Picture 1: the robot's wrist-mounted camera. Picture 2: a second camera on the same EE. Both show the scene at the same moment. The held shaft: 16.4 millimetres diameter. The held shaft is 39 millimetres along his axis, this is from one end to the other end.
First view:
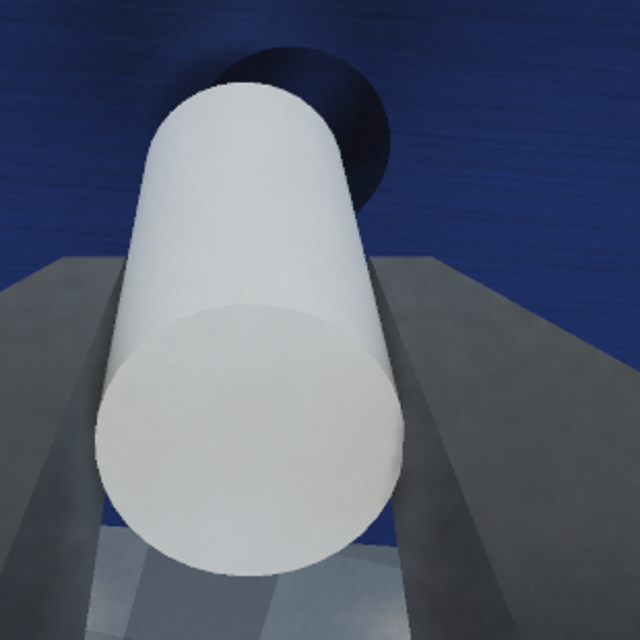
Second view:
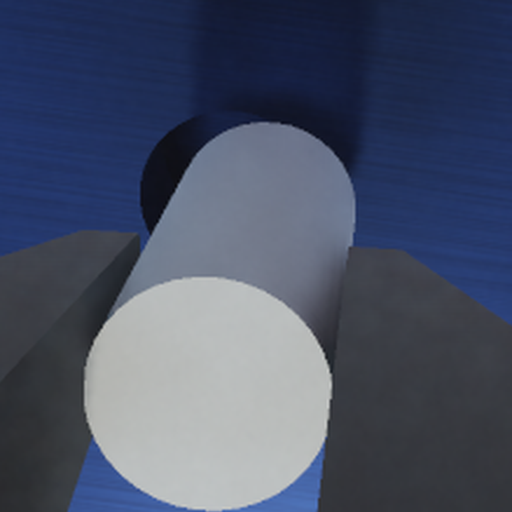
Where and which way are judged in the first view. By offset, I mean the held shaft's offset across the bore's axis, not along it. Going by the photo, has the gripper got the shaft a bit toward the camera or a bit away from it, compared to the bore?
A bit away from the camera, 1.0 mm.

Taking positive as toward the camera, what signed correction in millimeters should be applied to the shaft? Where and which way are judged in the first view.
+1.0 mm

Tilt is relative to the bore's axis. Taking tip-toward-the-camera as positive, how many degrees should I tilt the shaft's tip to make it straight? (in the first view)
-2 degrees

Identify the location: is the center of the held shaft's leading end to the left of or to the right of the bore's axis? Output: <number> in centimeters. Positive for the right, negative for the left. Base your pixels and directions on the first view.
-0.41
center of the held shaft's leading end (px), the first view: (243, 176)
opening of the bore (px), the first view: (290, 143)
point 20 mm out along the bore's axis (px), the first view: (300, 228)
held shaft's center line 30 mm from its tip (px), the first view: (248, 358)
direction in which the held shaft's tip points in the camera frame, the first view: [-0.01, -0.27, 0.96]
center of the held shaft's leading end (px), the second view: (267, 208)
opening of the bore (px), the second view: (229, 198)
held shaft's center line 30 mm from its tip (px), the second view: (225, 339)
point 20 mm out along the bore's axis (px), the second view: (201, 280)
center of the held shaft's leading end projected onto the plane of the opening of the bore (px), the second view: (272, 189)
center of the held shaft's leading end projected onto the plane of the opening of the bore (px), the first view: (244, 156)
